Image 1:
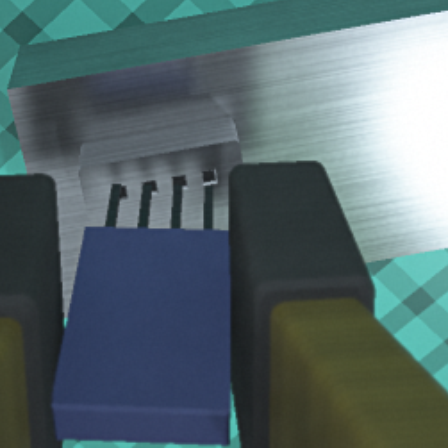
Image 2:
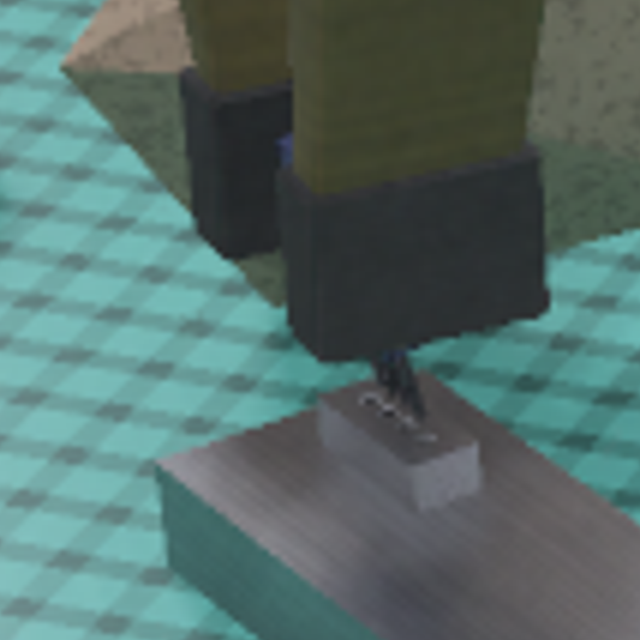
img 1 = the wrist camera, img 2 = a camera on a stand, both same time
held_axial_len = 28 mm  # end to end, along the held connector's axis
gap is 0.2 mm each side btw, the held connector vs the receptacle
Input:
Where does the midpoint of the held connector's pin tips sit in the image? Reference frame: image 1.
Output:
(162, 188)
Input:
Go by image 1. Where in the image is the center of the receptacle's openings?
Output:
(164, 185)
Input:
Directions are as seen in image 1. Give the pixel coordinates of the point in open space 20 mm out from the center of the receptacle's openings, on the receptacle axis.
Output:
(173, 307)
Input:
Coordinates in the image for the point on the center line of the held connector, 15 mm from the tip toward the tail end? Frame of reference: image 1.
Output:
(152, 299)
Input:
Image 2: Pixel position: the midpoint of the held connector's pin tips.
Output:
(402, 399)
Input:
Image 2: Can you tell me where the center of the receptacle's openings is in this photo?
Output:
(397, 419)
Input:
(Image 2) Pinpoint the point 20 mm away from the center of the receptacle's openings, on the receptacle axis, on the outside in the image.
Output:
(380, 241)
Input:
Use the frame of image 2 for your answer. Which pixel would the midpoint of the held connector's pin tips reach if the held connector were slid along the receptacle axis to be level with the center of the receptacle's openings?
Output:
(403, 416)
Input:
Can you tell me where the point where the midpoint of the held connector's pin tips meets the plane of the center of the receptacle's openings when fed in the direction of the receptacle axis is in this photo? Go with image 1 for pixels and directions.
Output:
(162, 179)
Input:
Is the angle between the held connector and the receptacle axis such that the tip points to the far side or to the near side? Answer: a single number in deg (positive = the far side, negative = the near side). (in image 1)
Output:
-10
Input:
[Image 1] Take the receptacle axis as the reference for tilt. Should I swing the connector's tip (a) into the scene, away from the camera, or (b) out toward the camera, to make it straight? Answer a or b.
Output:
a
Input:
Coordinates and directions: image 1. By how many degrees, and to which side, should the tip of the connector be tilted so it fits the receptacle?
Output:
7° to the left
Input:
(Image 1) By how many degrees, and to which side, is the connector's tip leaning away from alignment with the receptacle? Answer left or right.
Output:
7 degrees, right
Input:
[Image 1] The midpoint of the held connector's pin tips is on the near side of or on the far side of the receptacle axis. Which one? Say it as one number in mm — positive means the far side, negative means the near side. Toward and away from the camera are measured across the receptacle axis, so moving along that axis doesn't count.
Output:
-0.9
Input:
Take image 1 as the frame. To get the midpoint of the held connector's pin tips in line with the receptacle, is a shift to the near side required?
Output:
no
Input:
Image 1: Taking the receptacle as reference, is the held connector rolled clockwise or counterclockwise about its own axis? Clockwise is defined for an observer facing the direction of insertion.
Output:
clockwise
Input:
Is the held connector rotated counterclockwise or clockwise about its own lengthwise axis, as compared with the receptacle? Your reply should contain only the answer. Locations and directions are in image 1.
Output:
clockwise
